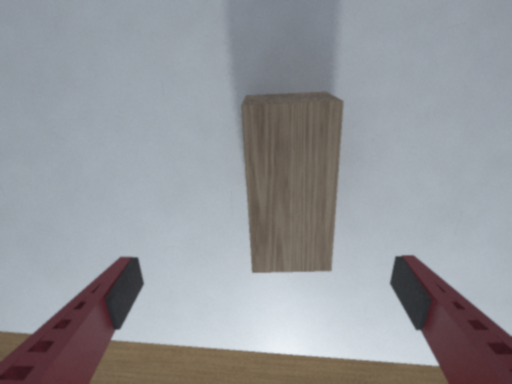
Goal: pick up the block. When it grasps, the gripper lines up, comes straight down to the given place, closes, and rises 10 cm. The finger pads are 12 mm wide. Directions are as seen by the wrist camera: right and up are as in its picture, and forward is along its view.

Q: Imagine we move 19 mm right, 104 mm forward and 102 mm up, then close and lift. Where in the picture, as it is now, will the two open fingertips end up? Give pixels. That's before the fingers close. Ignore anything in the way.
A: [224, 89] and [352, 86]

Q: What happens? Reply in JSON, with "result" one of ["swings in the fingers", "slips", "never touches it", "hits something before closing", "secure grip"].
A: {"result": "slips"}

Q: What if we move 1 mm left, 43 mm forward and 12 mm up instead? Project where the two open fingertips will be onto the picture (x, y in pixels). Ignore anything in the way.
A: [173, 224] and [351, 223]

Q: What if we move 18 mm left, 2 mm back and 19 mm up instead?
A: [89, 218] and [342, 216]

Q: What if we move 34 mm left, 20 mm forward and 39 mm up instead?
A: [79, 167] and [288, 164]
